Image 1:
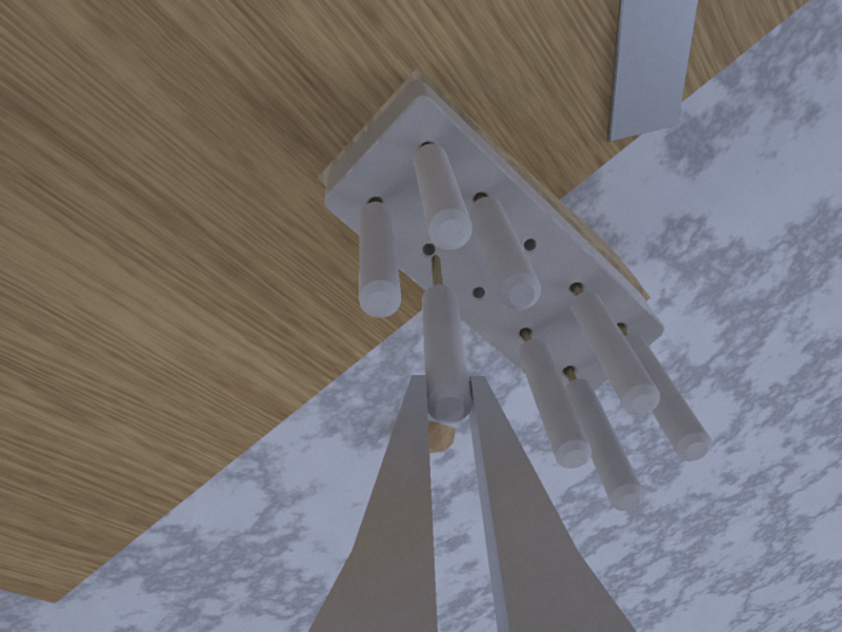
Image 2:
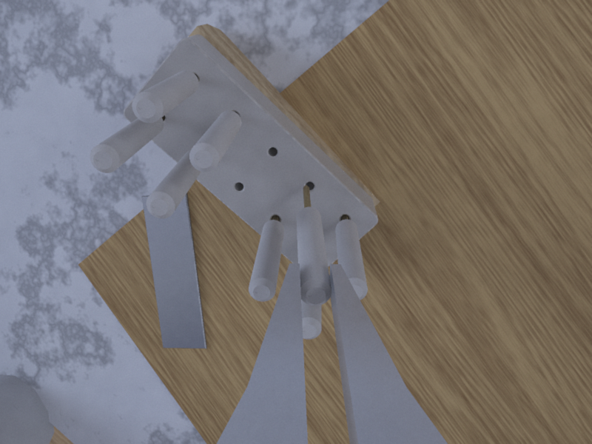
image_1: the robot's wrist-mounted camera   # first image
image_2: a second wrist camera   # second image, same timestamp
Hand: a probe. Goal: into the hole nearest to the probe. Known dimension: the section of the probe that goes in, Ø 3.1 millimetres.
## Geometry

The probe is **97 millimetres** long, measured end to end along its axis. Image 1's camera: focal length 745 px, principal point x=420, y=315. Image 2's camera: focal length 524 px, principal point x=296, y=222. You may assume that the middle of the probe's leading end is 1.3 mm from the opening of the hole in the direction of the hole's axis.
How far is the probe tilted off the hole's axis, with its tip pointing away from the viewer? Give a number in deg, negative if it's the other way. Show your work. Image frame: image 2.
Tip at x=305, y=185
50 mm back along its center line: x=309, y=230
If it were straight, that would be at x=303, y=225
The difference has a component of 4.8 px away from the viewer
At about 2.27 px/mm, that's 4.8 / 2.27 = 2.1 mm
Its tail end leans asin(2.1 / 50) = 2° that way, so its tip points toward the viewer
Final answer: -2

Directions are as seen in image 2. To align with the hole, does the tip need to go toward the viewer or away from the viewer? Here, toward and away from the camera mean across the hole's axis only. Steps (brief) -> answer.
Image 2: tip at x=305, y=185, hole at x=309, y=186
Image 1: tip at x=435, y=254, hole at x=429, y=250
Let g be the gap along the axis, d the offset away from image 2's camera, and s the offset to the right in image 2
s ≈ -2.0 mm
In image 2 it looks -0.6 mm out along the axis: 0.33 g + 0.94 d + 0.01 s = -0.6
In image 1 it looks 1.9 mm out along the axis: 0.4 g - 0.89 d - 0.21 s = 1.9
Solving: g = 1.3 mm, d = -1.1 mm
Final answer: away

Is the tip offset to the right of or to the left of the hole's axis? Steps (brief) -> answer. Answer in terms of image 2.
Tip at x=305, y=185, hole at x=309, y=186
Gap along the axis ≈ 1.3 mm
Pushed straight in, it lands at x=305, y=184
Its miss has a component of 4.1 px to the left
Scale that way ≈ 2.03 px/mm
Offset = 4.1 / 2.03 = 2.0 mm
Final answer: left

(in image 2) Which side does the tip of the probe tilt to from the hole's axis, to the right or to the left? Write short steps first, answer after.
Tip at x=305, y=185
50 mm back along its center line: x=309, y=230
If it were straight, that would be at x=303, y=225
The difference has a component of 7.0 px to the right
At about 2.48 px/mm, that's 7.0 / 2.48 = 2.8 mm
Its tail end leans asin(2.8 / 50) = 3° that way, so its tip points to the left
Final answer: left

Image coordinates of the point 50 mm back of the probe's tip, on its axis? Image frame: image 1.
x=441, y=318

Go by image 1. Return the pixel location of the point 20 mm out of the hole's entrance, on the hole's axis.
x=434, y=274

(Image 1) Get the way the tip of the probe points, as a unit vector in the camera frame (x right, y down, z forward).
[-0.02, -0.43, 0.90]

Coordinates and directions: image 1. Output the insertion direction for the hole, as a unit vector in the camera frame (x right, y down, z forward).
[-0.07, -0.47, 0.88]

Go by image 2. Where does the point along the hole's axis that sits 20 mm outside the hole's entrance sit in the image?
x=309, y=200

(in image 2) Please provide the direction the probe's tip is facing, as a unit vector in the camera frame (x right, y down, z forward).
[-0.02, -0.43, 0.90]

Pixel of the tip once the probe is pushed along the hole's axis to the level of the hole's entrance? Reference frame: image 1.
x=434, y=253
